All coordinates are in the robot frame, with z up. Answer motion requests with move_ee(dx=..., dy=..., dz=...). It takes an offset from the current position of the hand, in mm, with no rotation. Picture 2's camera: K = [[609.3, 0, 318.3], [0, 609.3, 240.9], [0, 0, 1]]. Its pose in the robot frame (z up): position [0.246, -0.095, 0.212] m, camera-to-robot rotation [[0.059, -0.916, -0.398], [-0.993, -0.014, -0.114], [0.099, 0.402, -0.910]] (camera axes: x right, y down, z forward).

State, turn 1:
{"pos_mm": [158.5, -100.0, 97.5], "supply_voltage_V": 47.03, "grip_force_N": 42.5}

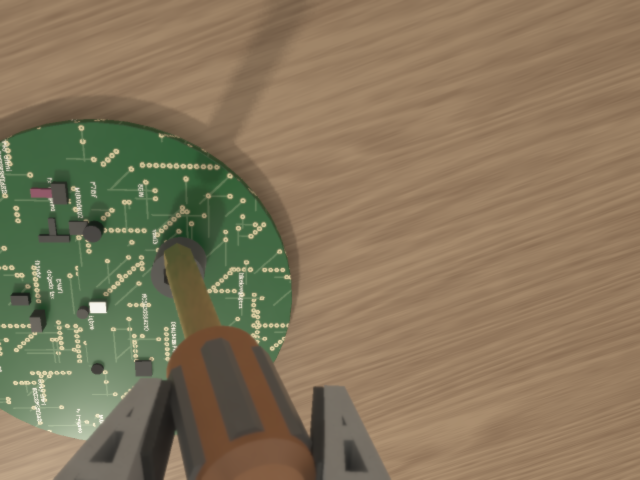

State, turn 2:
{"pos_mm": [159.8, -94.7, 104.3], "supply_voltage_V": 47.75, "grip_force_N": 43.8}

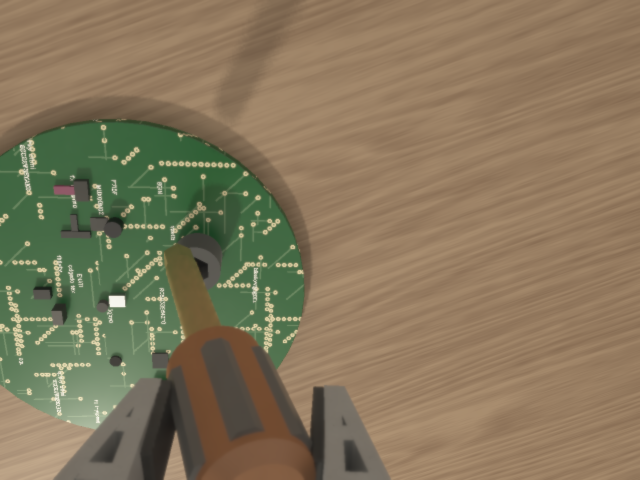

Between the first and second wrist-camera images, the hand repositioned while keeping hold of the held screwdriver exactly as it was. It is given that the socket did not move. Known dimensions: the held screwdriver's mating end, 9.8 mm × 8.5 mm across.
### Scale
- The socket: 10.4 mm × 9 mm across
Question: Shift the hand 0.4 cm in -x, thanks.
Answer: move_ee(dx=-4.0, dy=0.0, dz=0.0)

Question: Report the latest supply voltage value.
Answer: 47.75 V
